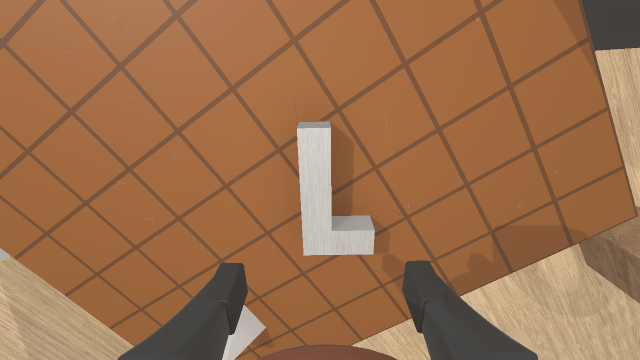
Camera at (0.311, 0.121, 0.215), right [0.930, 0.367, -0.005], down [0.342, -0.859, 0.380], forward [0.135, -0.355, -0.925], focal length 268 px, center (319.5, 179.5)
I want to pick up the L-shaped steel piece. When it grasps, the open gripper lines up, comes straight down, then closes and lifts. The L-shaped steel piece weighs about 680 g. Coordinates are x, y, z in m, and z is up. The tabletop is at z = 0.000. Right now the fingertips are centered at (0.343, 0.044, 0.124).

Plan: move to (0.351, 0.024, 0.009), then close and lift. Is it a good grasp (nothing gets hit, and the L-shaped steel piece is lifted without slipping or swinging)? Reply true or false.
true

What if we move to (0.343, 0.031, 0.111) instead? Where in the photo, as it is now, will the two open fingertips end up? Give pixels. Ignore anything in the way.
(245, 279) and (383, 277)

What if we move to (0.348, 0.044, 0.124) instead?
(256, 281) and (413, 279)

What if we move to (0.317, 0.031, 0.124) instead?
(180, 281) and (335, 279)

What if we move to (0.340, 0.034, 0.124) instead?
(232, 291) and (385, 289)

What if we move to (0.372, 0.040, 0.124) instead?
(304, 302) and (454, 301)

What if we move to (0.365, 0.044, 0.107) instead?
(296, 267) and (432, 265)

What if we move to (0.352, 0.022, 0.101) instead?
(261, 282) and (386, 280)
